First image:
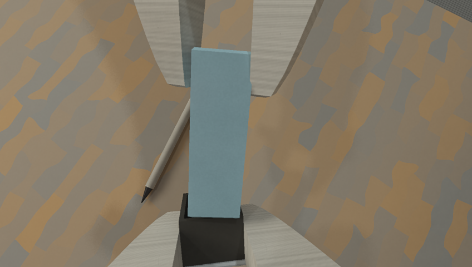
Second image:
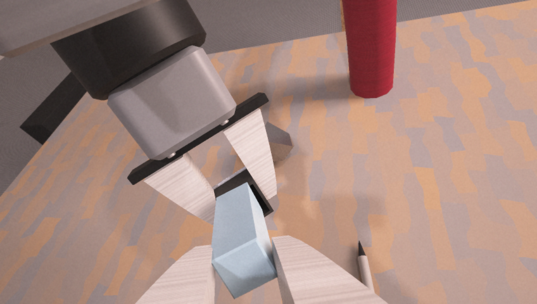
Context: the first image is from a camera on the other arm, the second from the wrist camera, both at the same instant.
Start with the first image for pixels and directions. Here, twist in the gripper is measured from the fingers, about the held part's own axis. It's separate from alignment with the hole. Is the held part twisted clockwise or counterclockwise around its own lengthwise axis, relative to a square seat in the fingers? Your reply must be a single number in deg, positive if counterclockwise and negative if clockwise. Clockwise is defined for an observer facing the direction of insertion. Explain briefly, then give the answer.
Across its tip, its midline runs from (192, 203) to (235, 205)
Square in the fingers, that would run from (195, 199) to (234, 209)
So it's rolled about 23° counterclockwise
Final answer: 23

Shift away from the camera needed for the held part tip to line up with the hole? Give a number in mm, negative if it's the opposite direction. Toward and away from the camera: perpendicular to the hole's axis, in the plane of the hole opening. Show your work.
The first image: tip at (214, 204), hole at (210, 203)
The second image: tip at (239, 203), hole at (246, 207)
Let g be the gap along the axis, d the offset away from the first image's camera, and s the offset to the right in the first image
s ≈ 1.7 mm
In the first image it looks -0.7 mm out along the axis: 0.89 g + 0.46 d = -0.7
In the second image it looks -4.1 mm out along the axis: 0.49 g + 0.86 d + 0.14 s = -4.1
Solving: g = 2.6 mm, d = -6.5 mm
Final answer: 6.5

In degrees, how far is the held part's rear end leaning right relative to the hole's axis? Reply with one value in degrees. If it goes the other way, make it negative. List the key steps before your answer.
Tip at (214, 204)
50 mm back along its center line: (220, 91)
If it were straight, that would be at (207, 90)
The difference has a component of 12.9 px right
At about 2.54 px/mm, that's 12.9 / 2.54 = 5.1 mm
Its rear end leans asin(5.1 / 50) = 6° that way, so its tip points left
Final answer: 6

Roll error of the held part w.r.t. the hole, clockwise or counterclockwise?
Clockwise

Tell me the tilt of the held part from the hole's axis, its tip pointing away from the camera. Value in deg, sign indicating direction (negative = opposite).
6

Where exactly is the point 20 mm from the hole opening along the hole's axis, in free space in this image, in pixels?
(207, 162)

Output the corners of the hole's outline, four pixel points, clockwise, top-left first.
(187, 194), (231, 190), (238, 213), (183, 218)

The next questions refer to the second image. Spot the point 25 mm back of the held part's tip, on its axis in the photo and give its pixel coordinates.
(241, 222)

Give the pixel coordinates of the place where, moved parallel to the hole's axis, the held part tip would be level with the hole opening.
(238, 201)

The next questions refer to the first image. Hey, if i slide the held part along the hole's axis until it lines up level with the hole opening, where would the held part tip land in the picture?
(214, 209)

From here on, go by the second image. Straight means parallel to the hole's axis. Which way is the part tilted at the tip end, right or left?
Right
